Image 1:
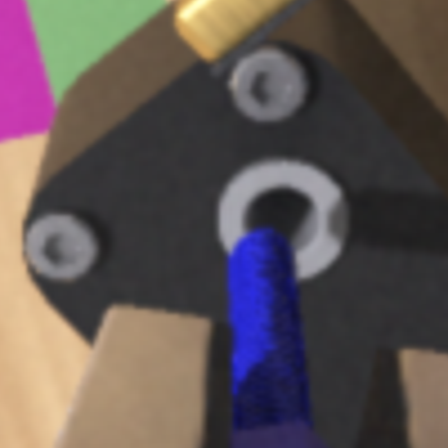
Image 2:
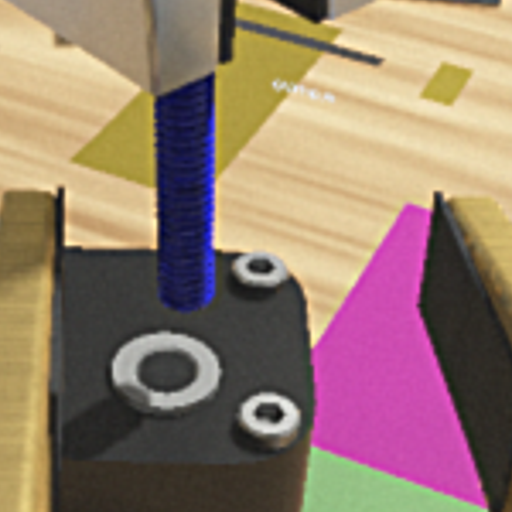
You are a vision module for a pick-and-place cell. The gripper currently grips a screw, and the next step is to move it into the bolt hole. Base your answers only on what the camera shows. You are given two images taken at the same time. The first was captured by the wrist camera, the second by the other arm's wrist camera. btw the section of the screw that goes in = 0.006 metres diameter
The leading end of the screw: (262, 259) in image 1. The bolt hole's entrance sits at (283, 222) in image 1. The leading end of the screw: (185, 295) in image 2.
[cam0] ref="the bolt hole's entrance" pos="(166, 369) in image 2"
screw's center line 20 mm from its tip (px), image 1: (269, 371)
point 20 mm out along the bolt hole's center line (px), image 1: (283, 320)
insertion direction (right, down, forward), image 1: [0.00, -0.45, 0.90]
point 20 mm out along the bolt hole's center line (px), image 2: (169, 226)
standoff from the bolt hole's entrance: 10.2 mm
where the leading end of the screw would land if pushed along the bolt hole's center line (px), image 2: (183, 364)
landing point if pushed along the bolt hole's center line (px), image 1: (263, 213)

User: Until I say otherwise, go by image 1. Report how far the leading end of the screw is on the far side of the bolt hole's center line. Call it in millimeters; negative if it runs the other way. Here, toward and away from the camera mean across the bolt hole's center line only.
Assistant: -0.9

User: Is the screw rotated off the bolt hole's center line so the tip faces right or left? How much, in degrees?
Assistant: 2 deg left

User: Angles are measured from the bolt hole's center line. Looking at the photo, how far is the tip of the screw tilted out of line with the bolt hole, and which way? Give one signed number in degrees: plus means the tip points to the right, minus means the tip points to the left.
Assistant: -2°

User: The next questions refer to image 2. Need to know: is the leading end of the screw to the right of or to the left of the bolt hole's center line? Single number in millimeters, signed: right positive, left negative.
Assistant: 1.9

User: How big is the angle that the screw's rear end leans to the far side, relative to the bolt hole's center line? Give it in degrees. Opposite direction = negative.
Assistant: -1

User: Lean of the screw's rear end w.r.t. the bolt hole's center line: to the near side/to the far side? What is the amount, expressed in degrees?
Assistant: 1 deg to the near side
